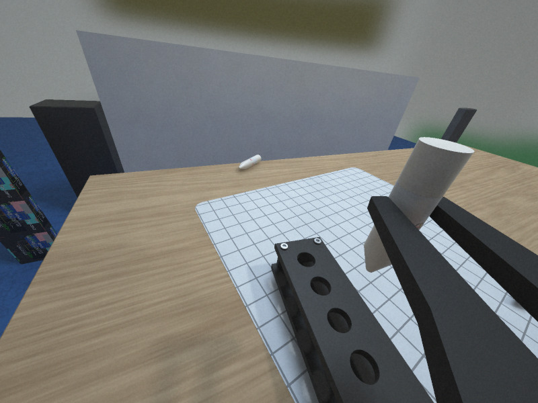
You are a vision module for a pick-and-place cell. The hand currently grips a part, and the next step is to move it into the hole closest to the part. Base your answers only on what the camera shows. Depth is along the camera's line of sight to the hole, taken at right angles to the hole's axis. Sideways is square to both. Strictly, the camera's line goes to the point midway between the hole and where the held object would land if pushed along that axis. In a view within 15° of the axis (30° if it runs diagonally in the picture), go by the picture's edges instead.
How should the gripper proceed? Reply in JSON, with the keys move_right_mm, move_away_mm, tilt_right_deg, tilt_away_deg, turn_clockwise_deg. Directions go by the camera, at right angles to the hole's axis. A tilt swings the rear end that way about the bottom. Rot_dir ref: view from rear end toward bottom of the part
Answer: {"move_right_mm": 0.0, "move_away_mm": 0.0, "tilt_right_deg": 0, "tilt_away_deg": 0, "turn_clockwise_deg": 0}

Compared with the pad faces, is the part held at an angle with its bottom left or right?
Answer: Left
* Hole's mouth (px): (339, 319)
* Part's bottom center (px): (369, 269)
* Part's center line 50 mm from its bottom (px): (434, 161)
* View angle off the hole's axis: 33°
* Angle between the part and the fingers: 90°
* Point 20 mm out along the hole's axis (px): (350, 300)

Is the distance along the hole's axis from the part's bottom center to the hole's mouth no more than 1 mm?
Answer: No
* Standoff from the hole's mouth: 45 mm
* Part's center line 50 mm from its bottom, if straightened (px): (434, 161)
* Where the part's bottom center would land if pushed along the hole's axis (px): (339, 319)
